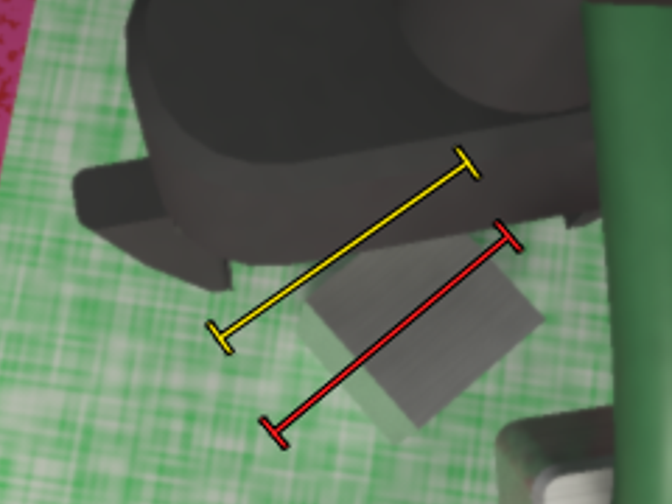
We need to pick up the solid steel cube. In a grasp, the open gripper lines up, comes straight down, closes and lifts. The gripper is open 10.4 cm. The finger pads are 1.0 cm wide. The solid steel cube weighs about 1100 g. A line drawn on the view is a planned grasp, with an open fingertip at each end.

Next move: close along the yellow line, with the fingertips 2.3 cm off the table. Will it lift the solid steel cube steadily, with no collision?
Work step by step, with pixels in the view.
Open fingertips: (219, 338) and (467, 162)
Way in: clear.
Between the pads: nothing. They close 0.2 cm to the side of it.
Answer: No
